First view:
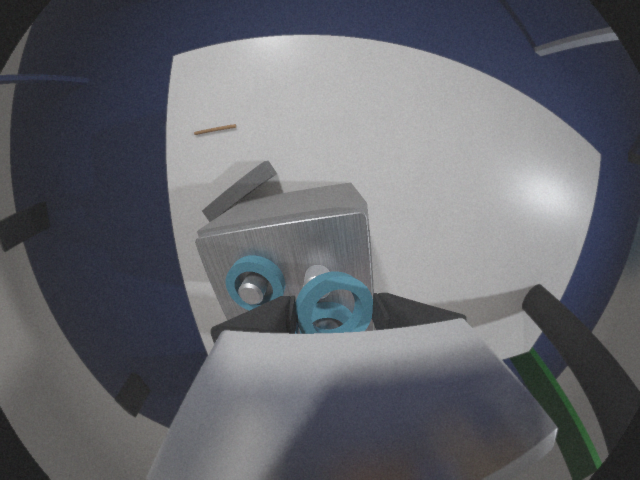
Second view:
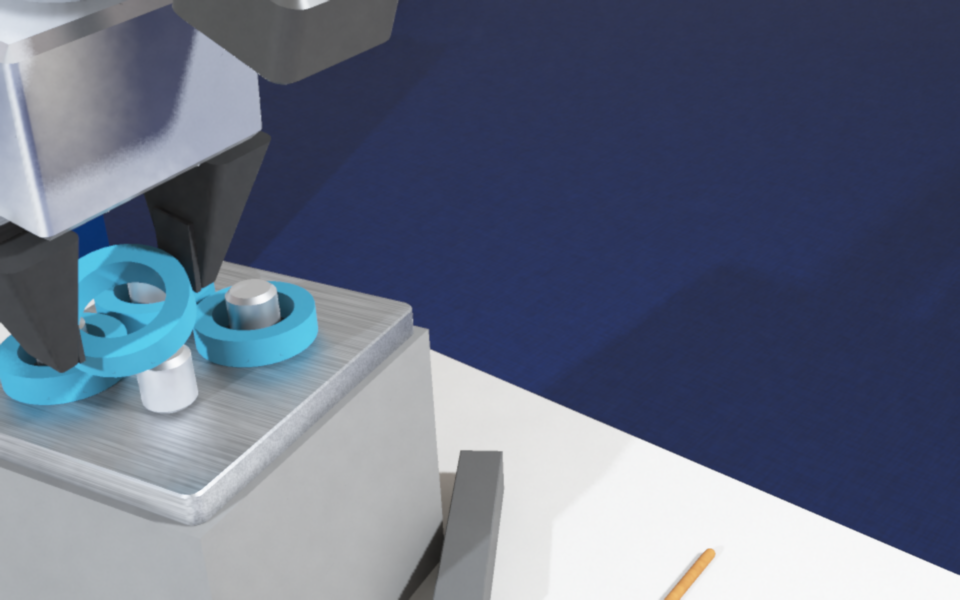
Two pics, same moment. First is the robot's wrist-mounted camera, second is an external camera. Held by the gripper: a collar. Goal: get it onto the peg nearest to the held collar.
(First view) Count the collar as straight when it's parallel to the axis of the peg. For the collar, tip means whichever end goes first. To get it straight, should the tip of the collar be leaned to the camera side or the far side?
Lean it 16.3° to the camera side.
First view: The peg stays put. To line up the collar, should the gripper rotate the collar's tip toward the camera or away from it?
Rotate the tip 16.3° toward the camera.
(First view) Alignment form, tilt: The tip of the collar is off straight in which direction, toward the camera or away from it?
The tip is off straight by 16.3° away from the camera.
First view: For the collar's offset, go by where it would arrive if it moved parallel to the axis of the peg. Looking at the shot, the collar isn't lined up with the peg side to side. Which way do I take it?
Left
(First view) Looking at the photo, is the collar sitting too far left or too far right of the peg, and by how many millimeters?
Too far right, 10.0 mm
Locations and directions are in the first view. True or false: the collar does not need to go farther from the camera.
True
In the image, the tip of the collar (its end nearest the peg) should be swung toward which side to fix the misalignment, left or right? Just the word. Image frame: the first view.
right
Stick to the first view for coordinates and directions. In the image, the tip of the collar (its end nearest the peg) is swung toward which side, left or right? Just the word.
left
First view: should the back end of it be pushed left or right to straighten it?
left
